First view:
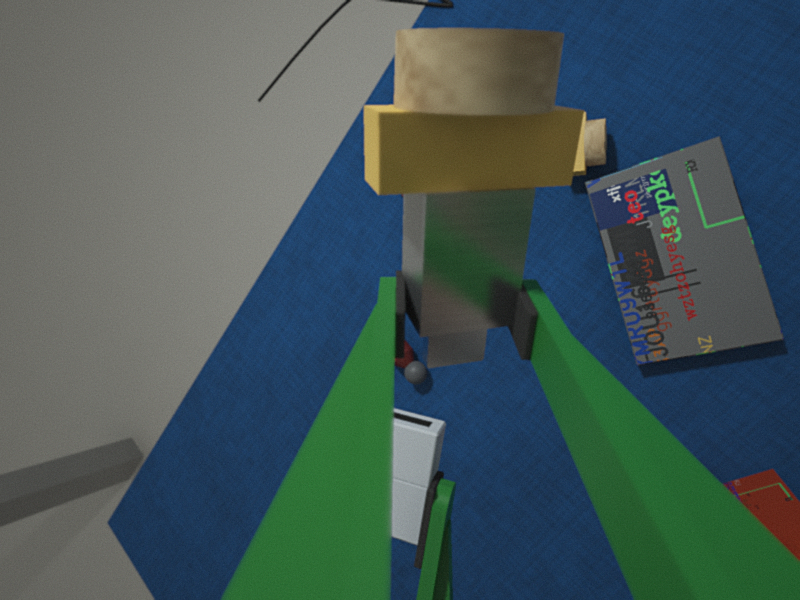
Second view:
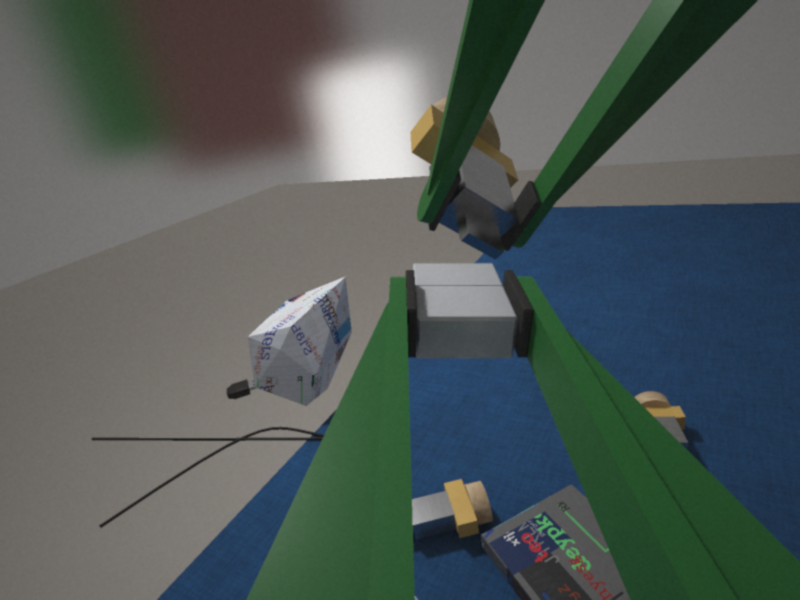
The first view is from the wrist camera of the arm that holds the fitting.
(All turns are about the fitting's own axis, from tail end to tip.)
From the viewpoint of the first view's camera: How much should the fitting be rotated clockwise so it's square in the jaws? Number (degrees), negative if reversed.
15
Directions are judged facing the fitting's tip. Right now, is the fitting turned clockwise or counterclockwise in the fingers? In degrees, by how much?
Clockwise, 15°
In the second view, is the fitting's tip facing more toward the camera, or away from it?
Toward
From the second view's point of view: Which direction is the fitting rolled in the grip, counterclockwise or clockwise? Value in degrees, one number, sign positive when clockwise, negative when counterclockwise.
15
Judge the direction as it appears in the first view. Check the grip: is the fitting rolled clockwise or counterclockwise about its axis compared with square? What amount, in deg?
Counterclockwise, 15°
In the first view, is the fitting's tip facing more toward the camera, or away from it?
Away
